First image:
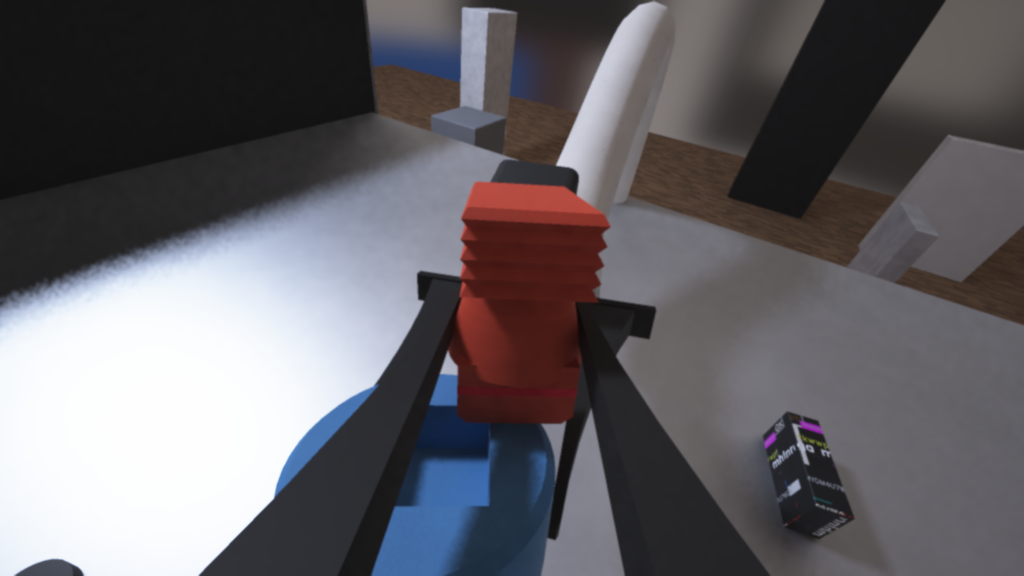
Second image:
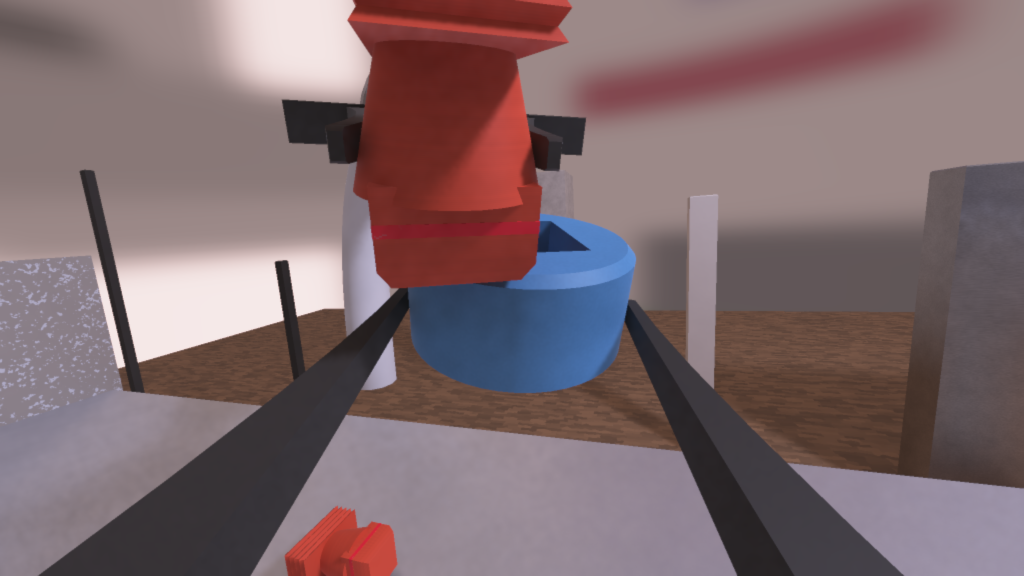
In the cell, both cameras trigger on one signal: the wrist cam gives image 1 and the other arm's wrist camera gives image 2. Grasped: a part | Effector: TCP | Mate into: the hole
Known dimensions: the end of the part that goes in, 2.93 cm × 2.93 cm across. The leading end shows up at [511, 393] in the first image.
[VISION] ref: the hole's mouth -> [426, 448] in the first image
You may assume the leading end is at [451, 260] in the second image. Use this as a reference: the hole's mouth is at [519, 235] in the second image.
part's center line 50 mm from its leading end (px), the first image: [524, 224]
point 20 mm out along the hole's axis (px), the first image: [423, 380]
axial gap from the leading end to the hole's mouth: 0.6 mm

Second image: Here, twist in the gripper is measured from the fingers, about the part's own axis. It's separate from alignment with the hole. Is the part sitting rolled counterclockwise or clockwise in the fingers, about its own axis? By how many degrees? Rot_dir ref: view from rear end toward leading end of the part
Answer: counterclockwise, 5°

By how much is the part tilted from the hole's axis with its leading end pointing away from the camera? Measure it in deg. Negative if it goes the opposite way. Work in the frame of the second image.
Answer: 2

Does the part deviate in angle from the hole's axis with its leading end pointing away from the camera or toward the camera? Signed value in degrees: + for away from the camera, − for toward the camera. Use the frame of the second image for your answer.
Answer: 2
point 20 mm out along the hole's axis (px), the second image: [523, 161]
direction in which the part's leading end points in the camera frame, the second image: [-0.05, 0.90, 0.43]
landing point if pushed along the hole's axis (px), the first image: [511, 394]

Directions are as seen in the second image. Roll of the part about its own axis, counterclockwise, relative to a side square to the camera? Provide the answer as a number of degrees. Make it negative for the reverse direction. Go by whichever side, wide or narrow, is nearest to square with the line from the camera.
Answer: 6

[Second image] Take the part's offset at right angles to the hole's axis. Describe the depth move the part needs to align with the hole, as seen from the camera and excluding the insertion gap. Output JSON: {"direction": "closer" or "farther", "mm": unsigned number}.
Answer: {"direction": "farther", "mm": 24.0}

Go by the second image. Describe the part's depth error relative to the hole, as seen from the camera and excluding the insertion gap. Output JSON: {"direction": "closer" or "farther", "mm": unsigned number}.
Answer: {"direction": "closer", "mm": 24.0}
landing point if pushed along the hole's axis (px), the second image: [451, 263]

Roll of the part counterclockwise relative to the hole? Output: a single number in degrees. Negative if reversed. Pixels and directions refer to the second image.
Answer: 0
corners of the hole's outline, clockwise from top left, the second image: [458, 222], [550, 221], [591, 250], [475, 254]
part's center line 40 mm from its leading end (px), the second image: [446, 49]

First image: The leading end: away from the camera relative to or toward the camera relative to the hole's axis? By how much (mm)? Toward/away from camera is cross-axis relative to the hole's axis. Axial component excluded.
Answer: away, 19.3 mm
